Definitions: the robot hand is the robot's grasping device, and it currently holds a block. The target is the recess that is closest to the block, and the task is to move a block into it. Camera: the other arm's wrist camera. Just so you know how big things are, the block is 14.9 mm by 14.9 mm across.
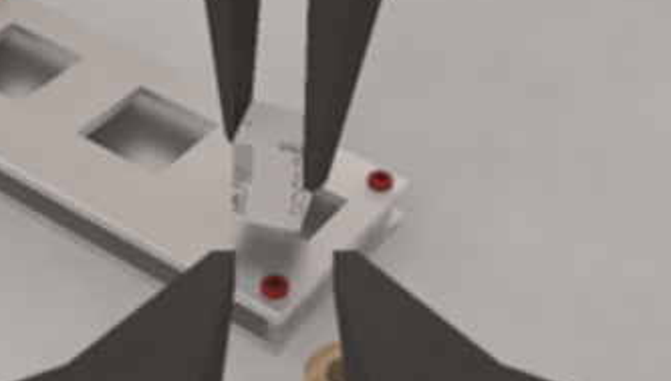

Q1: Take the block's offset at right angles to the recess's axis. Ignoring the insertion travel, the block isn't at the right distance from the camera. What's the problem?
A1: It's too close to the camera.
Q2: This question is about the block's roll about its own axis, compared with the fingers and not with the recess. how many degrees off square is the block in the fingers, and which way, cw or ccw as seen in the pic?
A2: 29° ccw
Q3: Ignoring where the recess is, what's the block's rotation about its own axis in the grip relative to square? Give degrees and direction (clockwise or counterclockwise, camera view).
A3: 29° counterclockwise
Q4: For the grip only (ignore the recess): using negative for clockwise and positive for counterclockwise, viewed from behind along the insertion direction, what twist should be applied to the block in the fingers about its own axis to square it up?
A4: -29°
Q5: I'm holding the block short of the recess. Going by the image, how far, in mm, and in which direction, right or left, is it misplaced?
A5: 5 mm, left
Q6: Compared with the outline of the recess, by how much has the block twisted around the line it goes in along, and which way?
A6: Anticlockwise, 20°.
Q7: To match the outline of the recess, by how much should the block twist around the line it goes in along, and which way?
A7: Clockwise, 20°.
